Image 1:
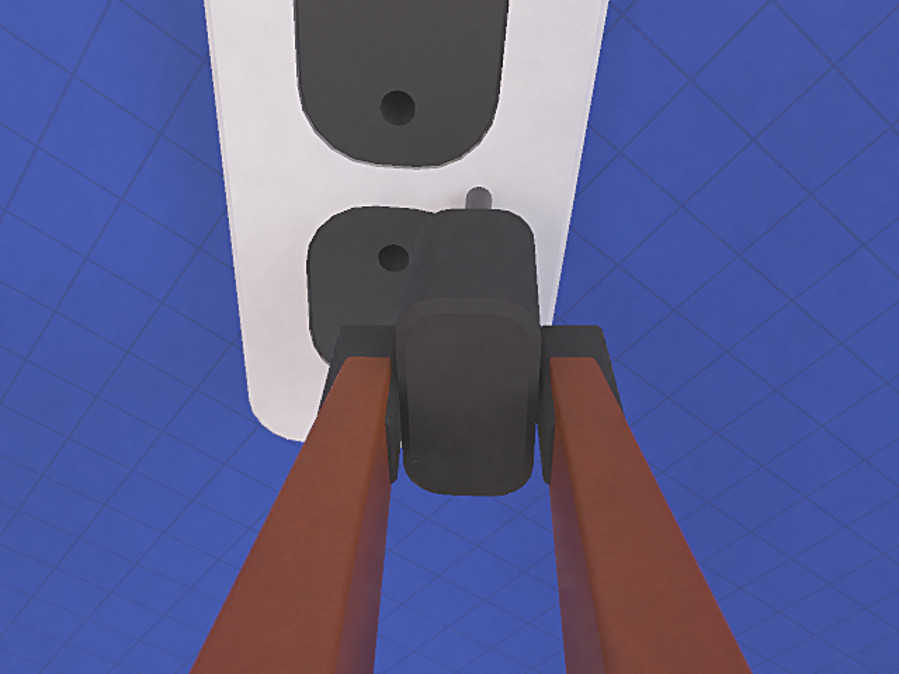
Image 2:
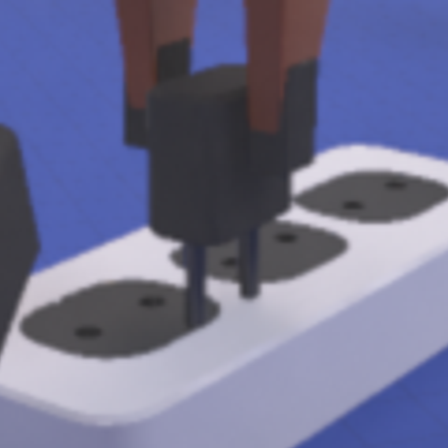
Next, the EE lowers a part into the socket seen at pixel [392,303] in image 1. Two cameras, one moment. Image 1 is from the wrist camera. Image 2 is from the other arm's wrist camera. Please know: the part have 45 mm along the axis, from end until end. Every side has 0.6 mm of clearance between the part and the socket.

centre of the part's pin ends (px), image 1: (478, 248)
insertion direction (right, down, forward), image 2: [-0.05, 0.96, 0.28]
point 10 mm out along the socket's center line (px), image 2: (119, 267)

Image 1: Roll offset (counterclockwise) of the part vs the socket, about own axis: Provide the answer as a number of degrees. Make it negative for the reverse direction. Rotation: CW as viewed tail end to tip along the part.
5

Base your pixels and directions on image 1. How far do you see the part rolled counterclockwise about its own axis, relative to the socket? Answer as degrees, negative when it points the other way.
5
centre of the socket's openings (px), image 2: (120, 316)
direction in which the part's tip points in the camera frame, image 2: [-0.03, 0.97, 0.24]
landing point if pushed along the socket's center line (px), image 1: (478, 247)
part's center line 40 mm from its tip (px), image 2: (221, 105)

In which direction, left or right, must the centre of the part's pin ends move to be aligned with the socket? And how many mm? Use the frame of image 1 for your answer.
left, 15 mm

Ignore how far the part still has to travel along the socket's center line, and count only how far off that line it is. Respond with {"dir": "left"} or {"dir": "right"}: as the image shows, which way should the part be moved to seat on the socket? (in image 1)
{"dir": "left"}
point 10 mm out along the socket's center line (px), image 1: (387, 334)
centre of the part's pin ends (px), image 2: (223, 311)

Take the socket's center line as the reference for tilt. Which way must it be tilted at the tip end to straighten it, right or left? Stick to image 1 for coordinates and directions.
left

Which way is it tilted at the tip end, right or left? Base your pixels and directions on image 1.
right
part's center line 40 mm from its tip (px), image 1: (469, 387)

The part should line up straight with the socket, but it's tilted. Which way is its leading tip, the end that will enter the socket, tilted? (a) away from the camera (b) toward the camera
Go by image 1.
a
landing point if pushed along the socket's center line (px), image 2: (223, 314)

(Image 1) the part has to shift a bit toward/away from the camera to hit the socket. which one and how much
away, 13 mm
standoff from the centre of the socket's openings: 1 mm
